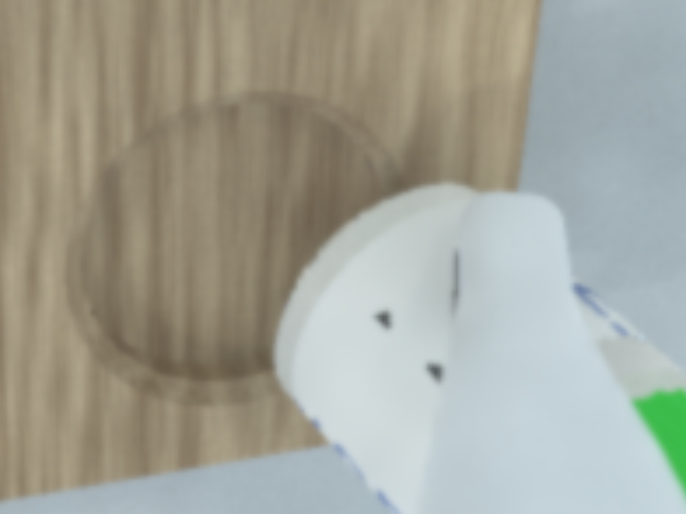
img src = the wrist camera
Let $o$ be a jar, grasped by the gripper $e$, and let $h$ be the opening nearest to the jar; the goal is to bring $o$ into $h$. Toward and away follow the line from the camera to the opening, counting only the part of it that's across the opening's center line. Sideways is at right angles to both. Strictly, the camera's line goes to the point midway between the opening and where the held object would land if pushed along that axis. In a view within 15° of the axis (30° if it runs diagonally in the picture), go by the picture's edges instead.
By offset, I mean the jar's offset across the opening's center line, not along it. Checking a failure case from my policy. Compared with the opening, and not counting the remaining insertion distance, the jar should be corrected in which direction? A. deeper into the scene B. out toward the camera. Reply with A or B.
B
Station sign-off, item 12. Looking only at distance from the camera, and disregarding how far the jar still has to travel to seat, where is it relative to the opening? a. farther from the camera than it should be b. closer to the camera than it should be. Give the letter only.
a
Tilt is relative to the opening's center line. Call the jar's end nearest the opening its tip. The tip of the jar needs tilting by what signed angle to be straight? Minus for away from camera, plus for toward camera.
-18°
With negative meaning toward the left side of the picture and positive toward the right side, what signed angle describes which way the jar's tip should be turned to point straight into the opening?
+8°
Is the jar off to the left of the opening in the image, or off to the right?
It's off to the right.
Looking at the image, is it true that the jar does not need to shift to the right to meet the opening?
Yes
